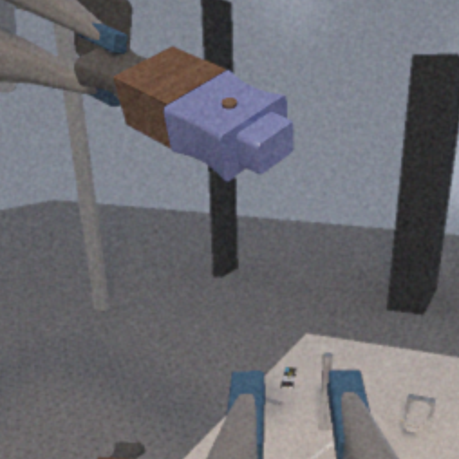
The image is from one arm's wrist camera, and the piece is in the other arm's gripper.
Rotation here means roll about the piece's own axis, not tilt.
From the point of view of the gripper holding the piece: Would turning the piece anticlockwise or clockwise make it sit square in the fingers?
Anticlockwise
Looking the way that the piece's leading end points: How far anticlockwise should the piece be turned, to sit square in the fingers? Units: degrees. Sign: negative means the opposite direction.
24
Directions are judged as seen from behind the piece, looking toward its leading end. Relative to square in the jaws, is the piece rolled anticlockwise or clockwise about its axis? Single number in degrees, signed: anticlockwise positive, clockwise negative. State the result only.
-24
